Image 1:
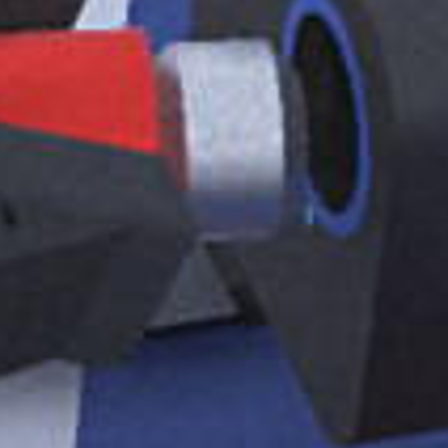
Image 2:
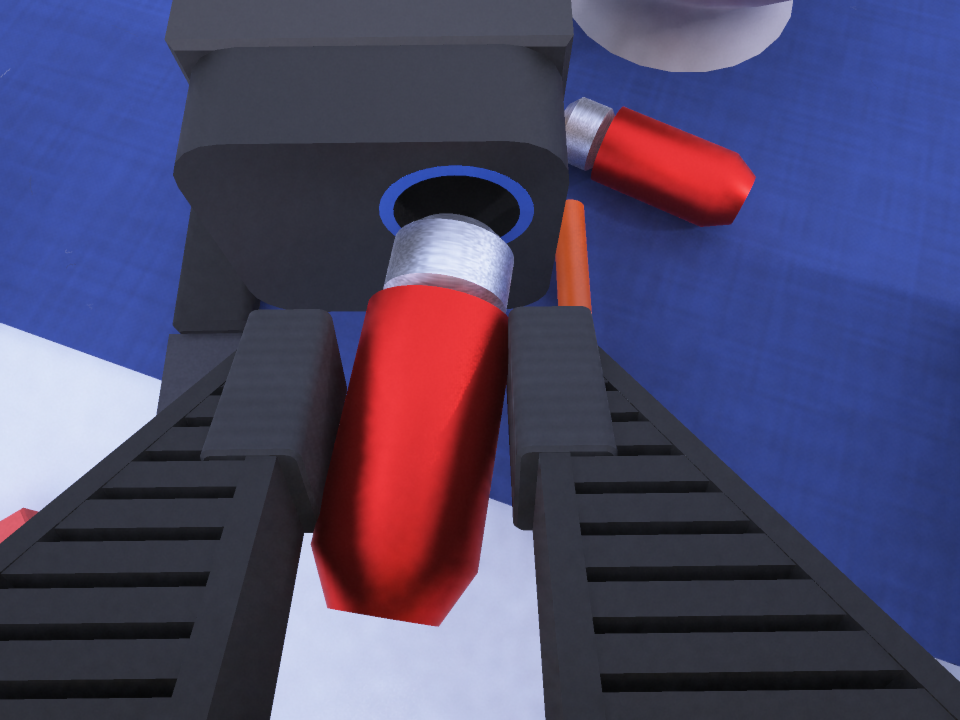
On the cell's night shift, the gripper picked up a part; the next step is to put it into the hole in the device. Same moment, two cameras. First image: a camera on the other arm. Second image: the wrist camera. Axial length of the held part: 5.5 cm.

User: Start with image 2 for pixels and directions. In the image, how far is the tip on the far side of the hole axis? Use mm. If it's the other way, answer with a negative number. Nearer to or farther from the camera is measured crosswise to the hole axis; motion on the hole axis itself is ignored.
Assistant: 2.4
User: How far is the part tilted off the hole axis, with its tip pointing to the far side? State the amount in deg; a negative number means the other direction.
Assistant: -1
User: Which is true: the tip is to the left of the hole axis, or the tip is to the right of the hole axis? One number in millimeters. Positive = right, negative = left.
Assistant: 0.1
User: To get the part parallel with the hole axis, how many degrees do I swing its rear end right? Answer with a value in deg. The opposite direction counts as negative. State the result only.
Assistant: 10
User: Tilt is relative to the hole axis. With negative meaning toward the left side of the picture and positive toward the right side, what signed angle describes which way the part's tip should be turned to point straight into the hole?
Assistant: -10°
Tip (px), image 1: [295, 137]
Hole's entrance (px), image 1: [324, 113]
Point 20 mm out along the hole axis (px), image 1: [114, 145]
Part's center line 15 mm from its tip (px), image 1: [133, 145]
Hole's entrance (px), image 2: [456, 213]
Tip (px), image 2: [457, 237]
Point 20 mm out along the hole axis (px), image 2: [456, 336]
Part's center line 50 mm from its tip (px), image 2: [390, 579]
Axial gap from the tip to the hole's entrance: 2.6 mm
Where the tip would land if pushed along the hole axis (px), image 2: [457, 222]
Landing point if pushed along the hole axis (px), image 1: [322, 133]
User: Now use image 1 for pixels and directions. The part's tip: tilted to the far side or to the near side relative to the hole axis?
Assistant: Near side
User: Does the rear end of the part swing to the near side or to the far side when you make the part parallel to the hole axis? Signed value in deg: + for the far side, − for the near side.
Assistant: -7
